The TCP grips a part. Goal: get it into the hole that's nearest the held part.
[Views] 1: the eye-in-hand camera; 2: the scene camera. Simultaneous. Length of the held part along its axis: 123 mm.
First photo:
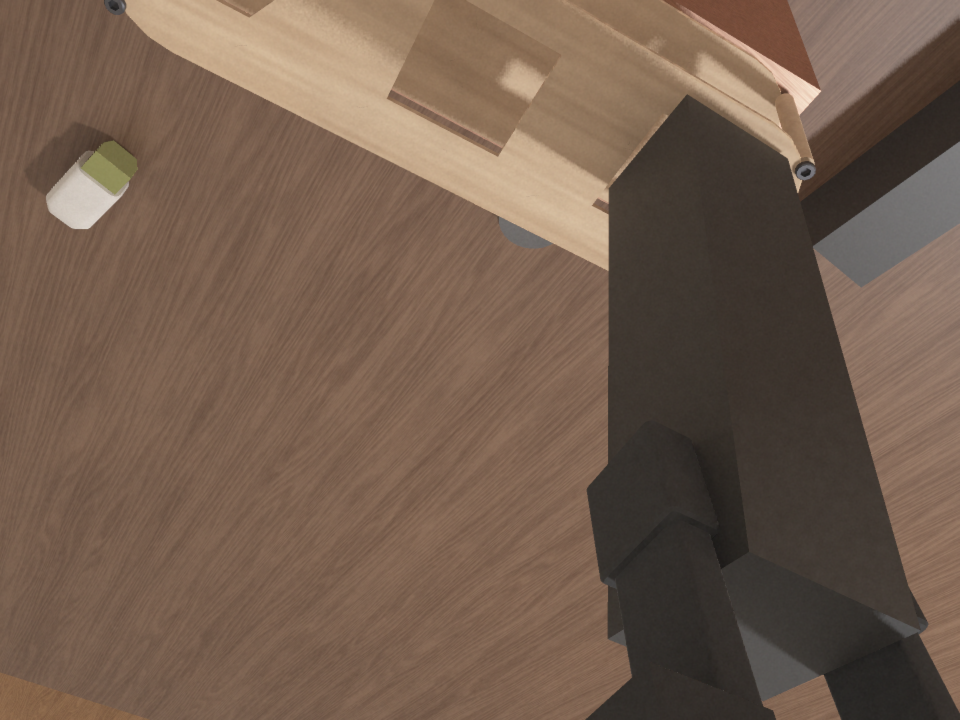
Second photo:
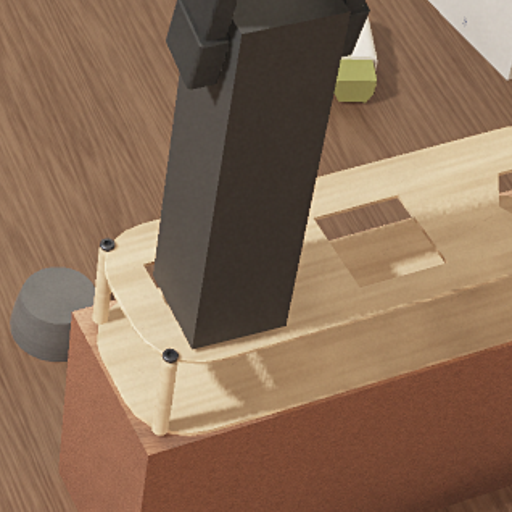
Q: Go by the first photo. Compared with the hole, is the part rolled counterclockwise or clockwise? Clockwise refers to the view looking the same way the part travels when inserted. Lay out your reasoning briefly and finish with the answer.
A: Across its tip, its midline runs from (657, 216) to (738, 126)
Matched to the hole, that would run from (658, 217) to (736, 125)
So it's rolled about 2° clockwise
Final answer: Clockwise
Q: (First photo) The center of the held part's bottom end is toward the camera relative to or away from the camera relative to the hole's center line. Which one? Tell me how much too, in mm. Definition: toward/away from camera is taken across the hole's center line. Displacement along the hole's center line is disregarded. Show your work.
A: The first photo: tip at (695, 173), hole at (676, 189)
The second photo: tip at (218, 300), hole at (209, 287)
Let g be the gap along the axis, d the offset away from the first photo's camera, and s the offset to the right in the first photo
s ≈ 5.1 mm
In the first photo it looks -3.1 mm out along the axis: 0.55 g + 0.83 d - 0.02 s = -3.1
In the second photo it looks 3.2 mm across the axis (right is positive): -0.96 d - 0.26 s = 3.2
Solving: g = 1.7 mm, d = -4.7 mm
Final answer: Toward, 4.7 mm
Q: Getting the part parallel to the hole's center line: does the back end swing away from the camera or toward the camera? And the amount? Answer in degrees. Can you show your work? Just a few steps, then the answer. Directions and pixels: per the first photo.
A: If it were straight, the part would be seen about 33° from end-on
It's seen about 33° from end-on
Its back end leans 33 - 33 = 0°
Final answer: 0 deg
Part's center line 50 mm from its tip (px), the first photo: (713, 305)
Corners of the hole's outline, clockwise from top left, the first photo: (663, 112), (766, 171), (688, 256), (591, 205)
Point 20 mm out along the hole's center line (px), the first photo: (681, 236)
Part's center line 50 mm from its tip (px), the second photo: (238, 183)
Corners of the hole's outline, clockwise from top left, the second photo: (142, 264), (233, 239), (278, 311), (185, 337)
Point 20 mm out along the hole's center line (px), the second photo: (216, 242)
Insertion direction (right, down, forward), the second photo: [-0.05, 0.73, 0.68]
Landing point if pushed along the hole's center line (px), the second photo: (218, 304)
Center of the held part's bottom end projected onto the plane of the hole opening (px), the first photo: (695, 170)
